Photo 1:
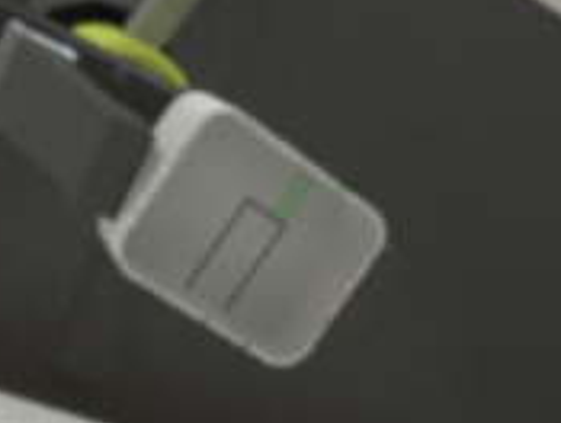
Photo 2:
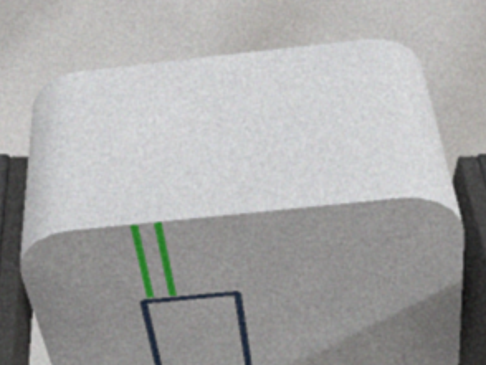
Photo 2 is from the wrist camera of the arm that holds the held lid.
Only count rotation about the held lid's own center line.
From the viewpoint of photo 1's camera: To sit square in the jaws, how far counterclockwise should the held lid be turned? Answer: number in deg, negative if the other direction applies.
9
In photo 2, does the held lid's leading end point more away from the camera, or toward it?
away
